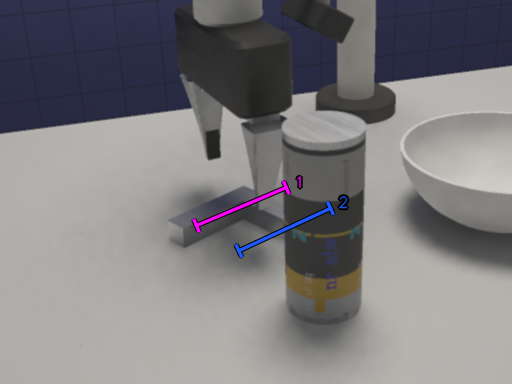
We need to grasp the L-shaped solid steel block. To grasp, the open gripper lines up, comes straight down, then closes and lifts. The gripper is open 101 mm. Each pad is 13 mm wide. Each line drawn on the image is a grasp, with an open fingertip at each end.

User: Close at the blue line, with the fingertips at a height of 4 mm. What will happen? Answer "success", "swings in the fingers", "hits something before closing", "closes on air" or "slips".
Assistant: success
